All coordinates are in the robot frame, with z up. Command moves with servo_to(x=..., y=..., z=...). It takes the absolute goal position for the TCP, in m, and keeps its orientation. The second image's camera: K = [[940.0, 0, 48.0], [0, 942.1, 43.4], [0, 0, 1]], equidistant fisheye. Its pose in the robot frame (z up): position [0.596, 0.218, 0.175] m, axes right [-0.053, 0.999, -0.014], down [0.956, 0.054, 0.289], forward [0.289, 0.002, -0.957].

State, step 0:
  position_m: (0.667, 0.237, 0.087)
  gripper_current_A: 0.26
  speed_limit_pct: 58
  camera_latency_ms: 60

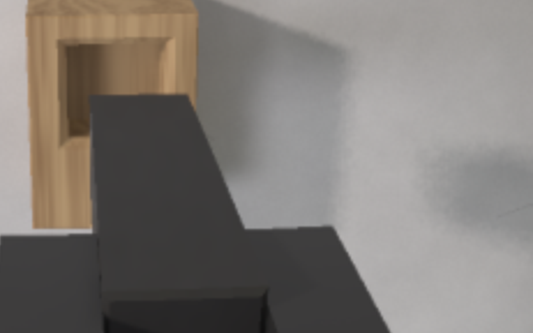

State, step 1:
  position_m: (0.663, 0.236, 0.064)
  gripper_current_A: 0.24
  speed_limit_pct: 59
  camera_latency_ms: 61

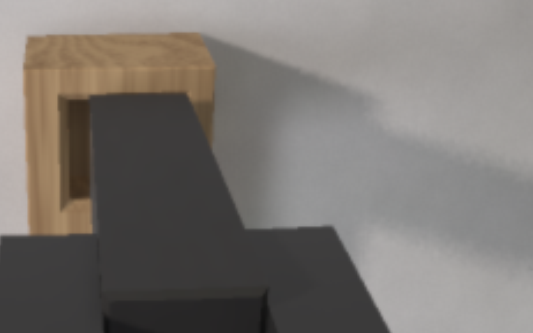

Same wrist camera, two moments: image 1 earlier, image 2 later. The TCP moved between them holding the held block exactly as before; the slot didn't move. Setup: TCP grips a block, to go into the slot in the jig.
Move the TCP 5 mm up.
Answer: servo_to(x=0.663, y=0.236, z=0.069)
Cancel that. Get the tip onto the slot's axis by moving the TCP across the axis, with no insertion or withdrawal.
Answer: servo_to(x=0.668, y=0.234, z=0.064)
